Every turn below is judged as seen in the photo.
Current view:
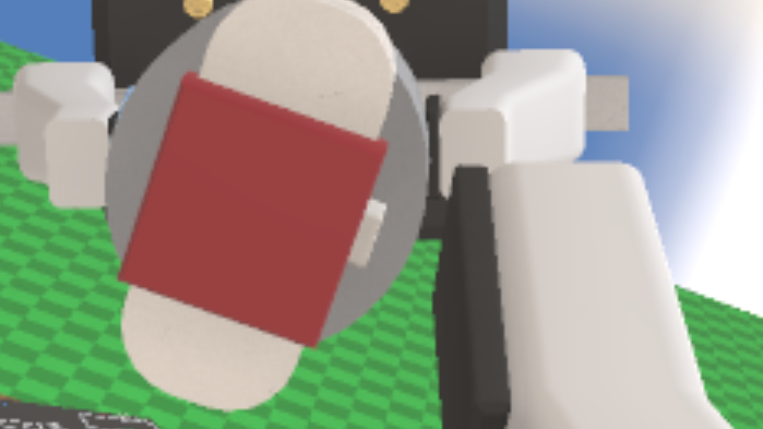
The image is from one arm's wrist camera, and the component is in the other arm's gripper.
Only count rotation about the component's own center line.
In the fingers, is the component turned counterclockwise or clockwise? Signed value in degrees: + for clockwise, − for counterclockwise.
21
